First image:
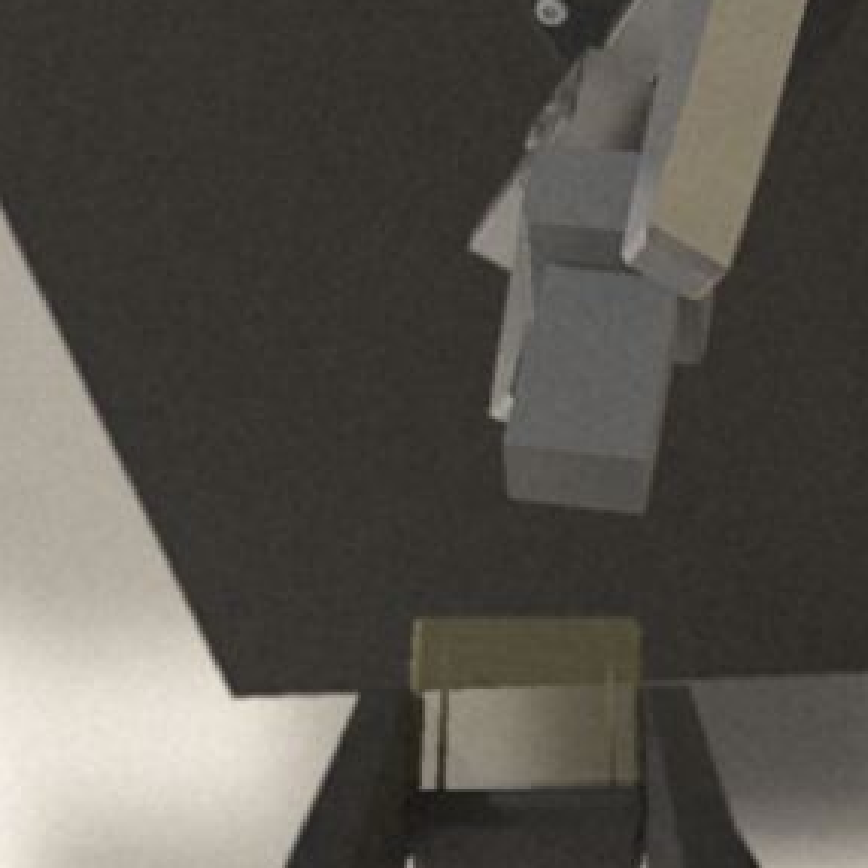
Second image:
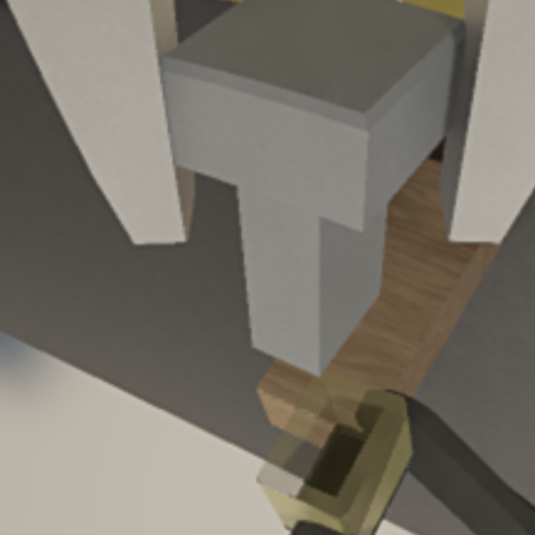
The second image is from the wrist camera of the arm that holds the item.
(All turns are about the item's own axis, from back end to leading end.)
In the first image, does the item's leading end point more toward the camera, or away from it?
toward
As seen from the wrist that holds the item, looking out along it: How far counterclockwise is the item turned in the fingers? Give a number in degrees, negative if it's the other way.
-30
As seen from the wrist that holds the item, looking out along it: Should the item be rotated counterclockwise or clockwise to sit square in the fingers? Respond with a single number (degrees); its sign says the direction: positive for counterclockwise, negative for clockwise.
30
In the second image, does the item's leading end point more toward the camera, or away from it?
away
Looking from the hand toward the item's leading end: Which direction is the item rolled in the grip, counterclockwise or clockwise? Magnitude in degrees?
clockwise, 30°
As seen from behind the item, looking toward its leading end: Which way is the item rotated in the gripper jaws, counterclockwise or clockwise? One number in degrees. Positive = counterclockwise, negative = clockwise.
-30
